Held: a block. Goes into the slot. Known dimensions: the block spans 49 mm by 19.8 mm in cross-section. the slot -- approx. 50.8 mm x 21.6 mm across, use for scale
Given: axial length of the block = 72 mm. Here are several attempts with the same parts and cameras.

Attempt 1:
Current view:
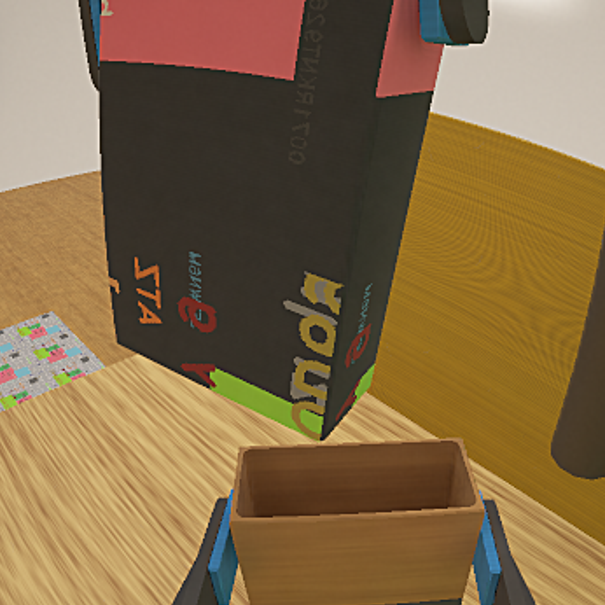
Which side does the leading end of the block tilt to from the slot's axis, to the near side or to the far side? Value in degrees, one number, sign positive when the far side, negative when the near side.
5
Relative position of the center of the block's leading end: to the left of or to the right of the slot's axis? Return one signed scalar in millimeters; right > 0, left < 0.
-22.4
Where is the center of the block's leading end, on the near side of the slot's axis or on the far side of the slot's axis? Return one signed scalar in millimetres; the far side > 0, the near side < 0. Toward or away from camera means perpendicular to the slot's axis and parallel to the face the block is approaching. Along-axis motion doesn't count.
5.1

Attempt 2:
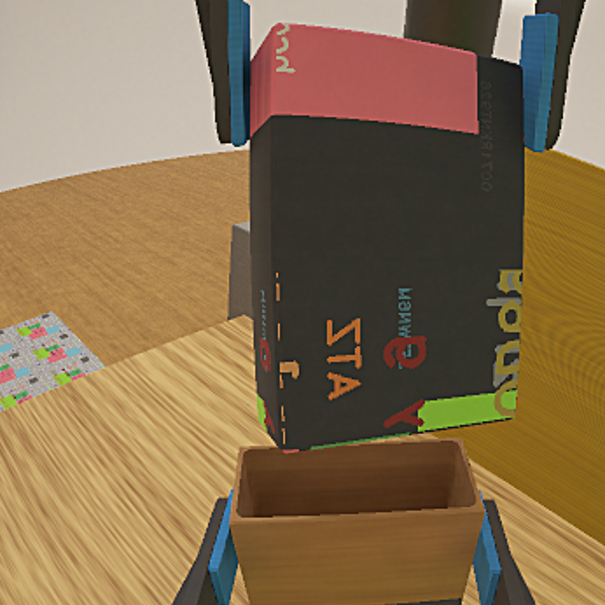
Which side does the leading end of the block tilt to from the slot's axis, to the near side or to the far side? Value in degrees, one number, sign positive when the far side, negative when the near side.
-21
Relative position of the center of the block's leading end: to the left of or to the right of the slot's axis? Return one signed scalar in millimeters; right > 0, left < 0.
6.7
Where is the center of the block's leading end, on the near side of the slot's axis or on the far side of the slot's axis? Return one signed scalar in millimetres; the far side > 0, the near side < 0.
-0.6

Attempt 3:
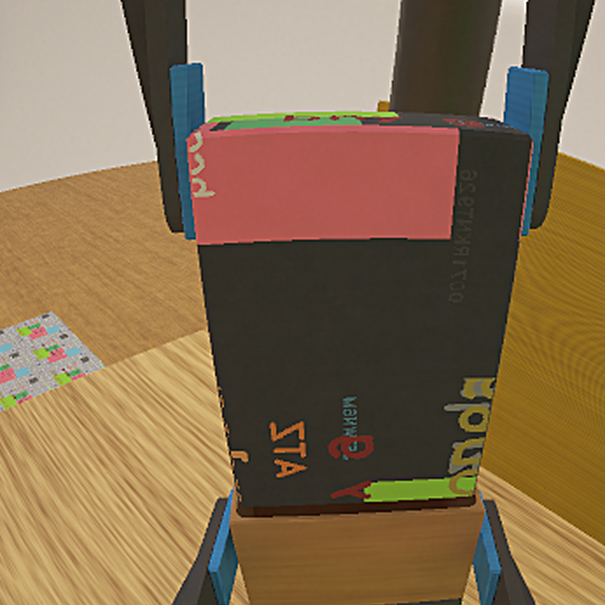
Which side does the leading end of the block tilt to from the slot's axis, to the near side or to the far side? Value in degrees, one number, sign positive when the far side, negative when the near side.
0
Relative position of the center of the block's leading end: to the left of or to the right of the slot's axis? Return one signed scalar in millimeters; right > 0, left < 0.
0.0
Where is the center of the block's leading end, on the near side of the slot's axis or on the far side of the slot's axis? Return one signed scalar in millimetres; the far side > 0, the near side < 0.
0.0

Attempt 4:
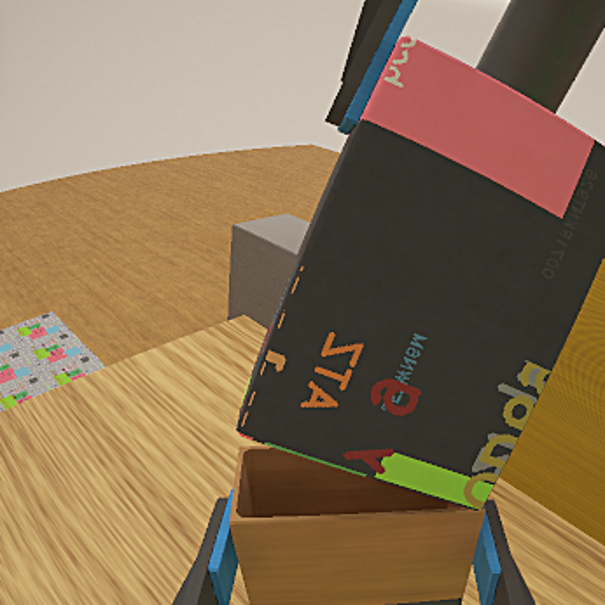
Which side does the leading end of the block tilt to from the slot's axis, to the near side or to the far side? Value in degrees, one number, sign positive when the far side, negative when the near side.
-21
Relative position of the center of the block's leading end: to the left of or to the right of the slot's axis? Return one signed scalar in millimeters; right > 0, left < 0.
0.8
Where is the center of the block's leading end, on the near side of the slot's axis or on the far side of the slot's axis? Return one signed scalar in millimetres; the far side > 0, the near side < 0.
-7.2

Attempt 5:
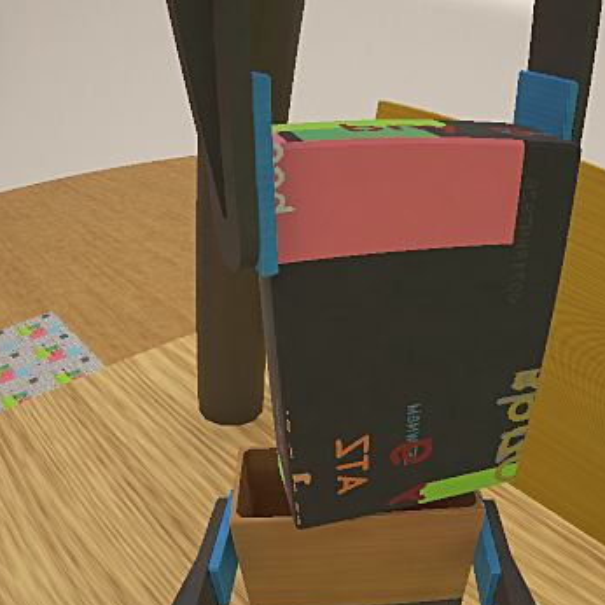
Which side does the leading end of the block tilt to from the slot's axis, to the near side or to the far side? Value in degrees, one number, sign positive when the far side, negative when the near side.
0
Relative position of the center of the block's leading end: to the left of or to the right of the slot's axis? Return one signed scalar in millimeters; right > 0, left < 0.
9.2
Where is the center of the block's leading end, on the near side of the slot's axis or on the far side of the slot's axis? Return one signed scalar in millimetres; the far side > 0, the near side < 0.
0.6

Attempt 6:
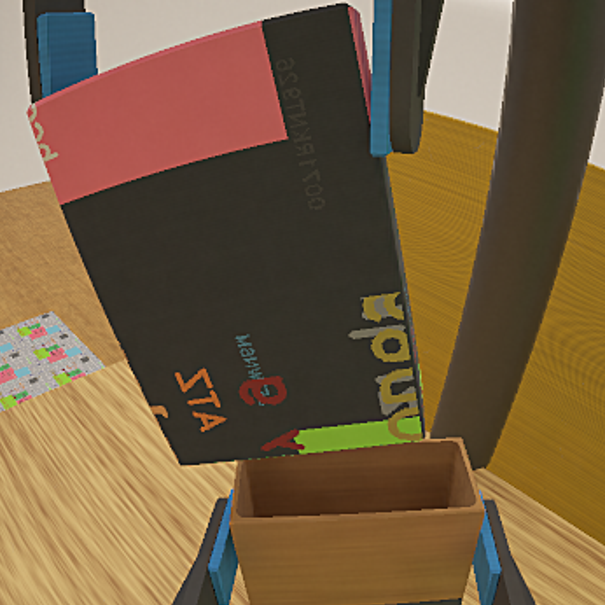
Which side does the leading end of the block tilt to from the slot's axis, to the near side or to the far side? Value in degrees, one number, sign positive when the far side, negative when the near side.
0
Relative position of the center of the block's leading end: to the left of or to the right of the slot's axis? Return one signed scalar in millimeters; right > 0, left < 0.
-10.8
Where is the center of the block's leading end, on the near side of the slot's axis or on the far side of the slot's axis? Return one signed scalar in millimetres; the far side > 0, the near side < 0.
-0.3

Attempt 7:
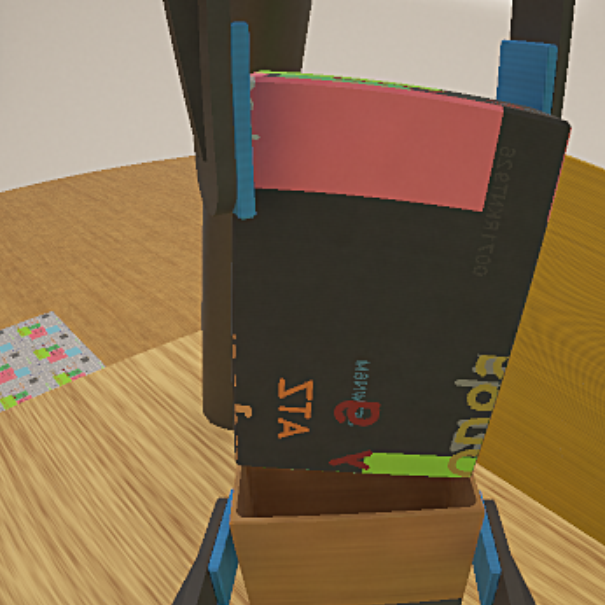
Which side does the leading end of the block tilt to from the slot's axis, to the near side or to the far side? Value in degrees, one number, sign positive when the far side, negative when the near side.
0
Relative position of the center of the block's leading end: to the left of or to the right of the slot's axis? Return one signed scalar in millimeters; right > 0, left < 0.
-0.2
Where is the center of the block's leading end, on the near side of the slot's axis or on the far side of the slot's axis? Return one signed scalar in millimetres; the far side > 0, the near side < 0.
3.3

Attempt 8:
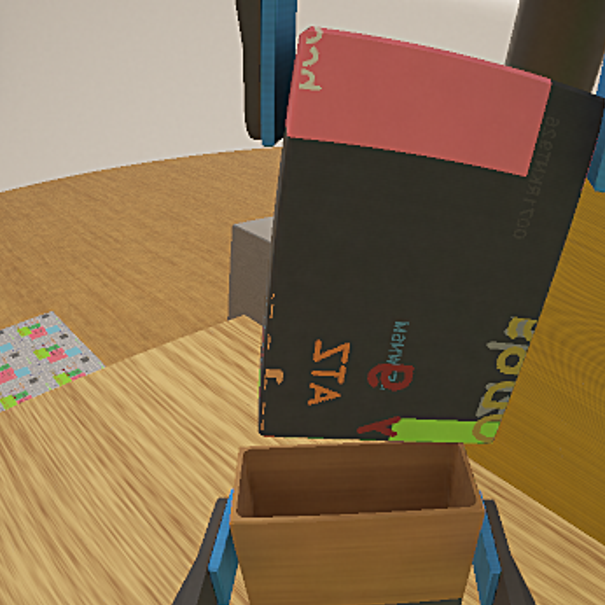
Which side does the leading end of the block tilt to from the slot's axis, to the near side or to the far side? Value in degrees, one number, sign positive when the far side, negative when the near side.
-1
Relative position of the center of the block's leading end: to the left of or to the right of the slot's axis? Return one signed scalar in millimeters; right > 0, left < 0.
3.8
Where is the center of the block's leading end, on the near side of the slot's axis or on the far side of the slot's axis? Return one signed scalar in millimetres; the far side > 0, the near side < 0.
6.1
